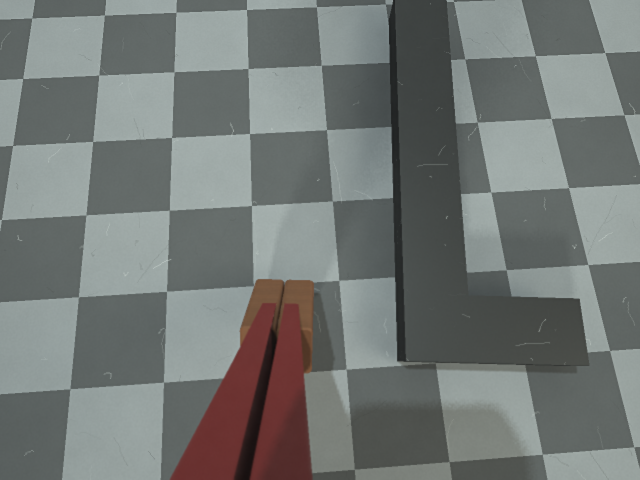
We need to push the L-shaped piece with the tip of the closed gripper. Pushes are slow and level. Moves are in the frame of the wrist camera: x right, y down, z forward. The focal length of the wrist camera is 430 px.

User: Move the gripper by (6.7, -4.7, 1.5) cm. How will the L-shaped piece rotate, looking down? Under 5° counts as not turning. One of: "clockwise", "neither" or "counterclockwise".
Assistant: neither

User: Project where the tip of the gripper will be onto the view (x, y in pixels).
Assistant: (460, 171)
